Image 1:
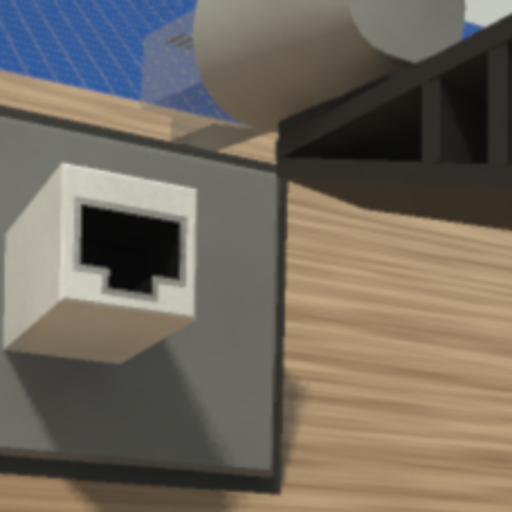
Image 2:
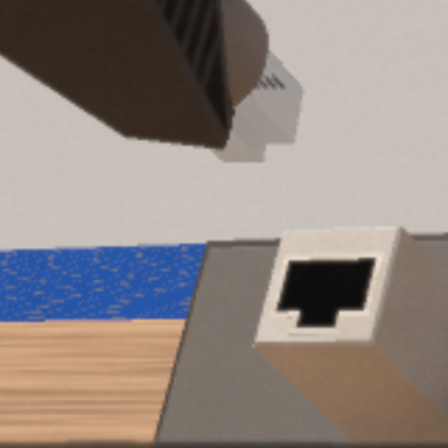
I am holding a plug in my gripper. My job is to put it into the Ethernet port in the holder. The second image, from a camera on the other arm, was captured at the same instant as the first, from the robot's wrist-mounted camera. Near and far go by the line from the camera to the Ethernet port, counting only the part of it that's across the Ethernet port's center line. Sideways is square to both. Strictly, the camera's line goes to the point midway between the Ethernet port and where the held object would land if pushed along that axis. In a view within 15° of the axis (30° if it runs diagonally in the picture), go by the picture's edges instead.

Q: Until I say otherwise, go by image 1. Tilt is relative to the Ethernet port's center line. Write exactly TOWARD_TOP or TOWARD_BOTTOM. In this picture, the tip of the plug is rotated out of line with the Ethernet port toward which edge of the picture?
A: TOWARD_TOP
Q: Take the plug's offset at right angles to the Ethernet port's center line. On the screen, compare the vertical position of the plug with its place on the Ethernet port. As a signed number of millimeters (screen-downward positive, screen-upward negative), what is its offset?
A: -9.5 mm
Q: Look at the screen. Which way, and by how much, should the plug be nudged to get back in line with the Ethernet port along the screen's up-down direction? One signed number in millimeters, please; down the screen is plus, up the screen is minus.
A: +9.5 mm
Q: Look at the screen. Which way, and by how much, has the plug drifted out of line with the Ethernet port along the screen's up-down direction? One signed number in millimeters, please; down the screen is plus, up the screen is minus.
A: -9.5 mm
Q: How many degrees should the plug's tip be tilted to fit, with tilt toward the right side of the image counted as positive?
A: 7°
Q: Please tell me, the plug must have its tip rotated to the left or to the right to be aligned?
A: To the right.
